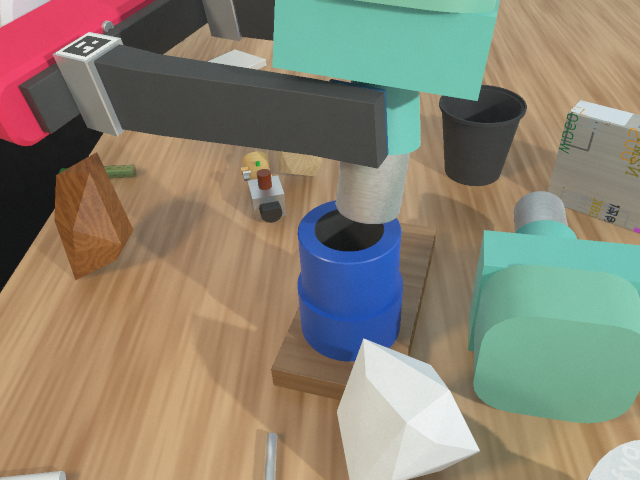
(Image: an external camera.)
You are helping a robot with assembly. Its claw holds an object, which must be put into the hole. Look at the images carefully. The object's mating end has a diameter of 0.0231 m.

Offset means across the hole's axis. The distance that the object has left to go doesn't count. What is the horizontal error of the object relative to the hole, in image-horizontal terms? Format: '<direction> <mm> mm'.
right 6.7 mm
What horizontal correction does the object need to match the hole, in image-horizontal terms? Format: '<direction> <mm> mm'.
left 6.7 mm
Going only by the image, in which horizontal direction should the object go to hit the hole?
Leftward
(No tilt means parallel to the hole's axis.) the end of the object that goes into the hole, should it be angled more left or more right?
right
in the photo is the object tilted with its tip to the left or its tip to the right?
left
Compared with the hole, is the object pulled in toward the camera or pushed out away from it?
Pulled in
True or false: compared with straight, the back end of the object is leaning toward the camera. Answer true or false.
false
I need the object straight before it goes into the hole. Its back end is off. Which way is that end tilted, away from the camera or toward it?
Away from the camera.
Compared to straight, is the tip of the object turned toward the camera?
Yes
